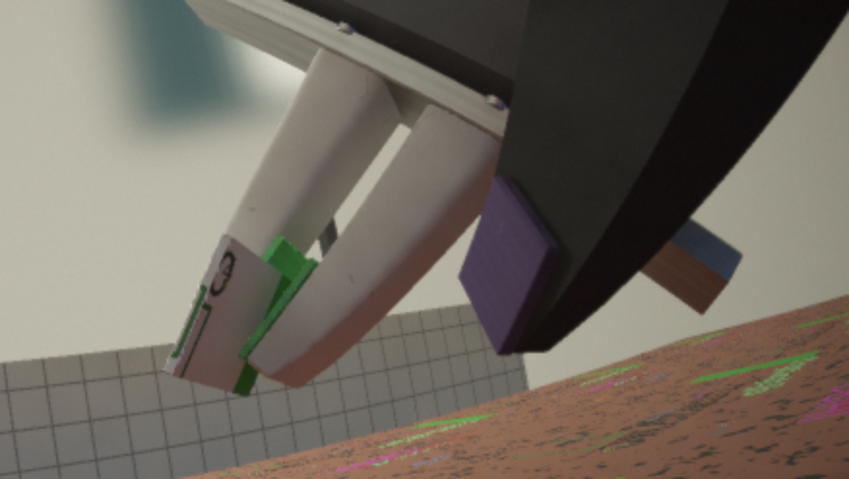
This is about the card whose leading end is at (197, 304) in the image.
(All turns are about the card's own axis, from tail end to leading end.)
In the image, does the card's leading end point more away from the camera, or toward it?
toward

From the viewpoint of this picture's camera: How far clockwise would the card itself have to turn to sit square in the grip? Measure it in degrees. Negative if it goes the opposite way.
+15
